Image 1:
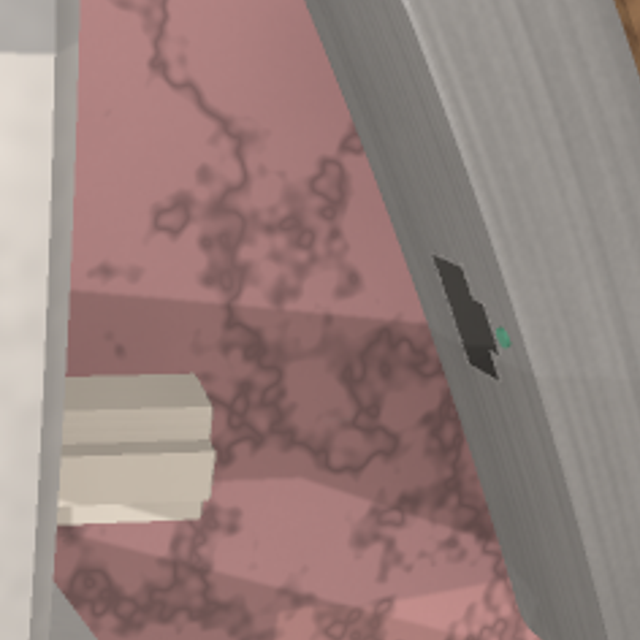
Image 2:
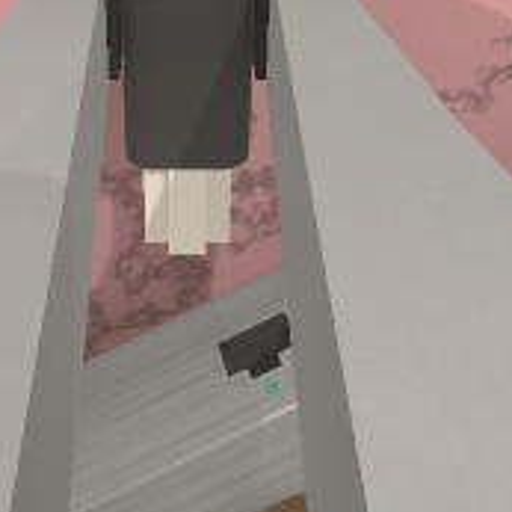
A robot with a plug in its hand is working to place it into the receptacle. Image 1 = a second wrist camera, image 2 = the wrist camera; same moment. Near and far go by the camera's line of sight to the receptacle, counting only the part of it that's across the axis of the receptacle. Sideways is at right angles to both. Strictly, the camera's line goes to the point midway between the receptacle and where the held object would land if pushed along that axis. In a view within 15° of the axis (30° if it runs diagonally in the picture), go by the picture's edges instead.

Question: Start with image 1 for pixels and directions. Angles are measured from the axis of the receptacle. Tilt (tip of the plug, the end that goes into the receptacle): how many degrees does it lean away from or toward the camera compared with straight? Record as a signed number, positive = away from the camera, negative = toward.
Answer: 8.6°
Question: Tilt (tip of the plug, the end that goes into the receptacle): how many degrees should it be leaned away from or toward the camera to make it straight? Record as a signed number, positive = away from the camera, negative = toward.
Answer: -8.6°
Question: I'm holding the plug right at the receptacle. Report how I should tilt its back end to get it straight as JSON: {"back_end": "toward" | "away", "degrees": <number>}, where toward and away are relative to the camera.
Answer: {"back_end": "away", "degrees": 8.6}
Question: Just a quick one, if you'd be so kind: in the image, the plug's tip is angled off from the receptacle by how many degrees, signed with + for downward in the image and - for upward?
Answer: +22.6°
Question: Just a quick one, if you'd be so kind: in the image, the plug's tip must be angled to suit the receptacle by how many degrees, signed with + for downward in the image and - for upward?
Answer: -22.6°
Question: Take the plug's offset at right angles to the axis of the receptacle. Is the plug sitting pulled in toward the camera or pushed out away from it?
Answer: Pulled in toward the camera, 1.0 mm.
